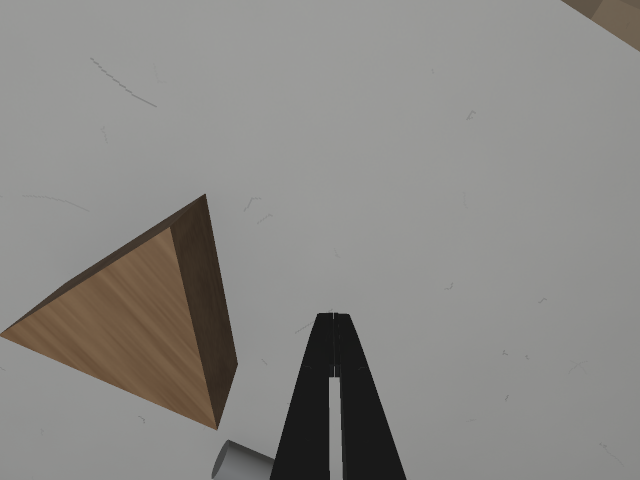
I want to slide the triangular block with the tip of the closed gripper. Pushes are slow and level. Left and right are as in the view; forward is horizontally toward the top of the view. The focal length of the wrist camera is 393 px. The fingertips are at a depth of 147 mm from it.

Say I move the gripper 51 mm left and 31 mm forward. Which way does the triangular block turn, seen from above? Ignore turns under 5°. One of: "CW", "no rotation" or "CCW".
CCW

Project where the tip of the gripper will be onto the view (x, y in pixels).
[185, 238]
